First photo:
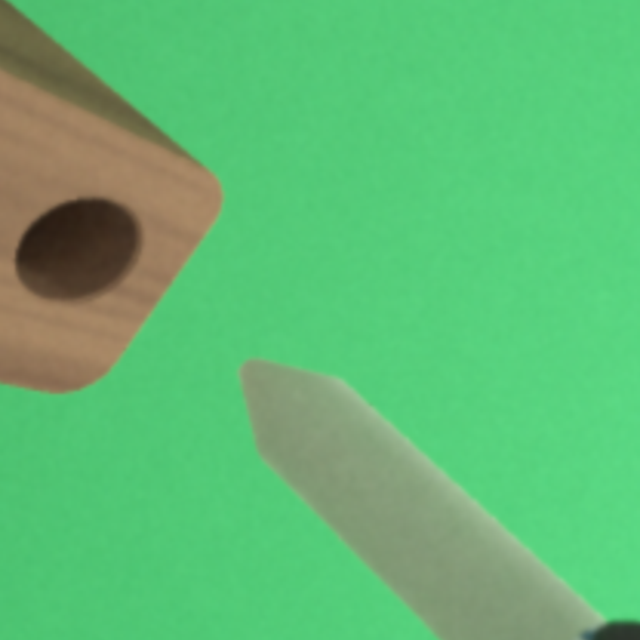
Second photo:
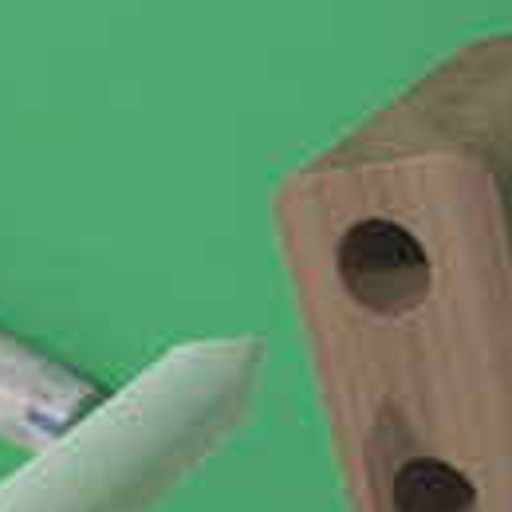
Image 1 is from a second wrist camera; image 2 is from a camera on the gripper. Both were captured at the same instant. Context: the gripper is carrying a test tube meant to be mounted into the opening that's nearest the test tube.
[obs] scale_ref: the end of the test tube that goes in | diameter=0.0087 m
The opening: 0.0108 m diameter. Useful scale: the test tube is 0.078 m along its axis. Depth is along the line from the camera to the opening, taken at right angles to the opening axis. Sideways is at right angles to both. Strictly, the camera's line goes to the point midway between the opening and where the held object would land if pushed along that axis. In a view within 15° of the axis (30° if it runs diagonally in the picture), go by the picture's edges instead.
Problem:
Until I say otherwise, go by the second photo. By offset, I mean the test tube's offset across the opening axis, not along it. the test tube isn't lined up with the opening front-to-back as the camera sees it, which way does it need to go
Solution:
forward, toward the camera

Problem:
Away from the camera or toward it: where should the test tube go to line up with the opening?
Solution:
Toward it

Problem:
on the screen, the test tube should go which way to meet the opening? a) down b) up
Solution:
a
